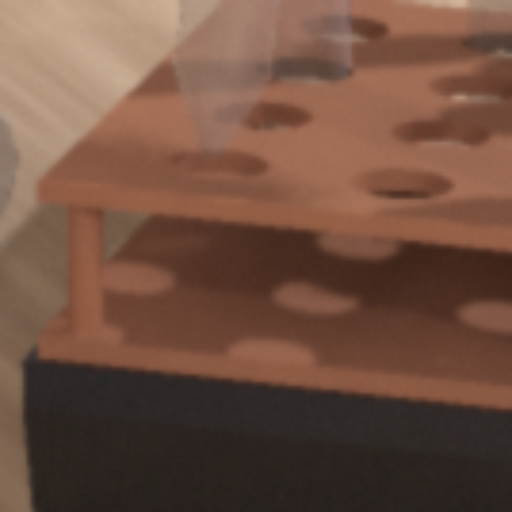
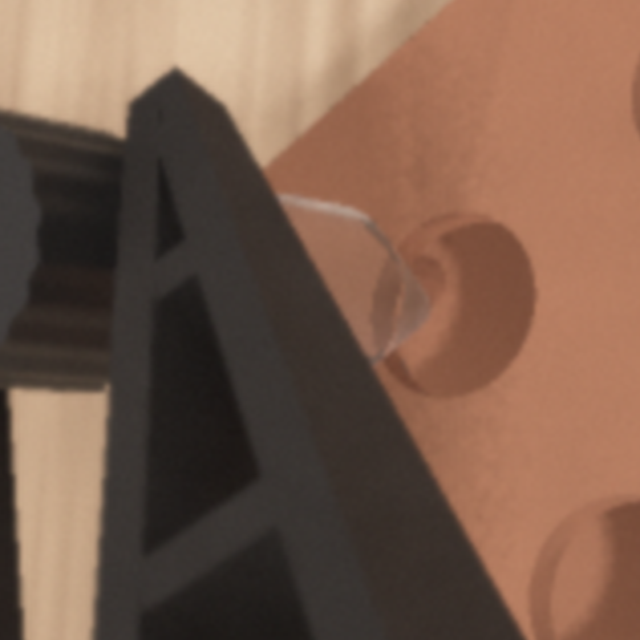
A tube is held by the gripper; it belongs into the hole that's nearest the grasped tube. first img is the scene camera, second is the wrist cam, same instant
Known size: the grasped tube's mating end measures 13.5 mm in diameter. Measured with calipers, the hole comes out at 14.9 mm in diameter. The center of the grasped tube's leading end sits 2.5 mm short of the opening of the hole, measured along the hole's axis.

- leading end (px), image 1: (211, 150)
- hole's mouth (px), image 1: (217, 164)
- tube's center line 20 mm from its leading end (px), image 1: (227, 18)
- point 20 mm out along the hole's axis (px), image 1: (219, 28)
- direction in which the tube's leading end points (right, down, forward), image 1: [-0.18, 0.86, 0.48]
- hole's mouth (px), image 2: (451, 304)
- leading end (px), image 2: (412, 308)
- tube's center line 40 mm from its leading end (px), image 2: (76, 260)
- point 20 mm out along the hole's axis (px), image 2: (301, 246)
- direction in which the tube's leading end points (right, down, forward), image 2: [0.66, 0.12, 0.74]
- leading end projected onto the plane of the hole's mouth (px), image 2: (430, 315)
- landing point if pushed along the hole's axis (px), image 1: (211, 167)
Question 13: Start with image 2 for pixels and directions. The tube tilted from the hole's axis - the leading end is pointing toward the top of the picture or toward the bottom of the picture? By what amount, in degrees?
up, 7°
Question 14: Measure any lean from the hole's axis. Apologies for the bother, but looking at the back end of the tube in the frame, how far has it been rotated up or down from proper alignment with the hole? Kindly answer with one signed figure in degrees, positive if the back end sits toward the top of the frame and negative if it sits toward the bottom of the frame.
-7°
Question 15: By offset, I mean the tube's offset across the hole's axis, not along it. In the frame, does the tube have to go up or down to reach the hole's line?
It has to go up in the frame.
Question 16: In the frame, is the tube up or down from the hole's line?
It's down from the line in the frame.
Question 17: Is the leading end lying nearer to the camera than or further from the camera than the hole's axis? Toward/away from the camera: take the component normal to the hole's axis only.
further
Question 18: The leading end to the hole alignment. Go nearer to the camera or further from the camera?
nearer
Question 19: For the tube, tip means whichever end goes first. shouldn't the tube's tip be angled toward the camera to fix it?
yes
